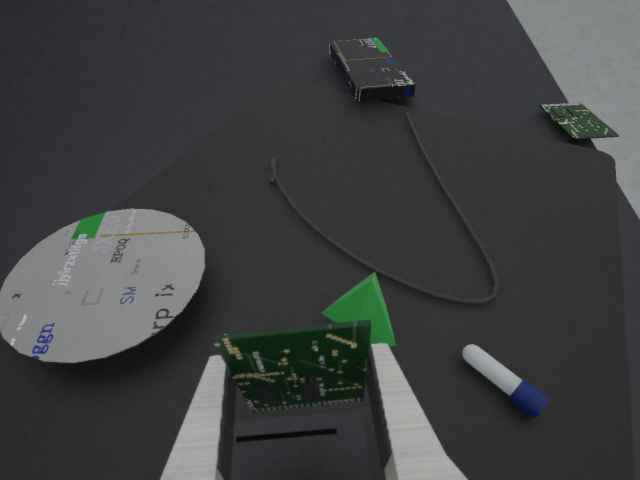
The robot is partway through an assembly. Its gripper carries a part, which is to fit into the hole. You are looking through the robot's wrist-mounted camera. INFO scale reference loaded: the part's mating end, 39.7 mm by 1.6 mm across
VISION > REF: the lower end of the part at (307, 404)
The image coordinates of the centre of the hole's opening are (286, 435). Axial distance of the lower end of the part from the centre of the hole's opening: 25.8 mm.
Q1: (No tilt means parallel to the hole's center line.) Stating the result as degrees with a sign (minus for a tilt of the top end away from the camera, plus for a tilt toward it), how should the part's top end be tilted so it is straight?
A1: -3°
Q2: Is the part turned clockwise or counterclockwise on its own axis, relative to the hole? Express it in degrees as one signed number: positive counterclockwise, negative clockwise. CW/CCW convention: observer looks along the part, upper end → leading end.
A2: 0
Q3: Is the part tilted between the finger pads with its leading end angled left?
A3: No
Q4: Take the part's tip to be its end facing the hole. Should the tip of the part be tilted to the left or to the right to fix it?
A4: The tip should be tilted to the left.
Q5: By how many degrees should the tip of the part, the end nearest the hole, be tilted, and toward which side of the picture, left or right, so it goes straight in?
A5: 4° to the left
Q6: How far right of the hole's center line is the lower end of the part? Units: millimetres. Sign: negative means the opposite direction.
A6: 9.0
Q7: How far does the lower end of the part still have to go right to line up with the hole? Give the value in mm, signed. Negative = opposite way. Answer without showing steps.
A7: -9.0
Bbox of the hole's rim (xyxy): [235, 428, 336, 442]
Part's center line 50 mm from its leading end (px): (294, 342)
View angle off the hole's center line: 18°
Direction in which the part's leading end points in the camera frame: [0.05, 0.64, 0.76]
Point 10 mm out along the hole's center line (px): (285, 426)
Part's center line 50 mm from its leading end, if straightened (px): (305, 331)
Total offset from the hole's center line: 9.0 mm
